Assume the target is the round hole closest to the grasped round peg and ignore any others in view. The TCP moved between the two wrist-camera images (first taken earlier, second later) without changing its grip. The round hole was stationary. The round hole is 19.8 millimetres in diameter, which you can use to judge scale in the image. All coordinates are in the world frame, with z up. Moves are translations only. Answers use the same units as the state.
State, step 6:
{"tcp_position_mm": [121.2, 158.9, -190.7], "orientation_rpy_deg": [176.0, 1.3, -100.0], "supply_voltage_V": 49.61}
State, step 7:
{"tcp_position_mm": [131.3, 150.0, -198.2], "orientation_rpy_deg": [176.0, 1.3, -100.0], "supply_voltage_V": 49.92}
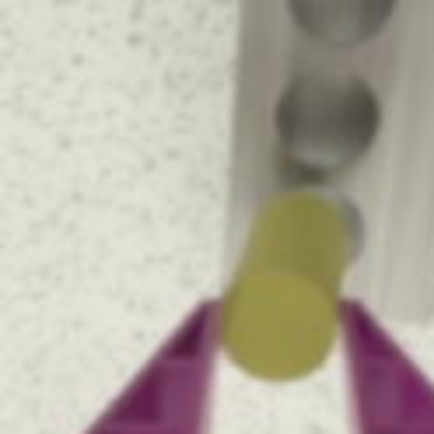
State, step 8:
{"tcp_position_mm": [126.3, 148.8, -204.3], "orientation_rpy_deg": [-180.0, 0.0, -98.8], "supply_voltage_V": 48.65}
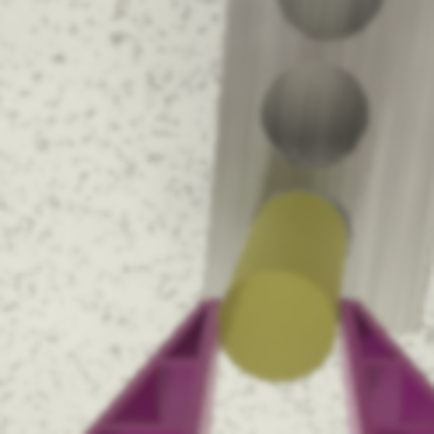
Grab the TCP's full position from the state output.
[126.3, 148.8, -204.3]

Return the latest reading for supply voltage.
48.65 V

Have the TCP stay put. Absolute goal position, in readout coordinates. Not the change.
[126.3, 148.8, -204.3]
